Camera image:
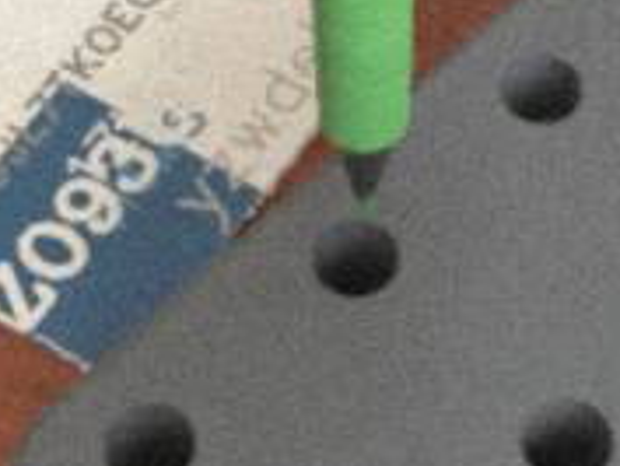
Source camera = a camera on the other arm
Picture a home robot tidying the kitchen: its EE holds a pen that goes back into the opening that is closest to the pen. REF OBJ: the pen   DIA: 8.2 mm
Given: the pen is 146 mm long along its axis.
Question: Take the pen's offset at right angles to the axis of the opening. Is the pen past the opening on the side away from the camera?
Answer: Yes
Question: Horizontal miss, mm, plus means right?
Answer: 1 mm
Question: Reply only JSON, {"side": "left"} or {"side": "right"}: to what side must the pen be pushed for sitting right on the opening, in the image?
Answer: {"side": "left"}
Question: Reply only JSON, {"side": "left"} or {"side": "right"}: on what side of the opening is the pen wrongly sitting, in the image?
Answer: {"side": "right"}
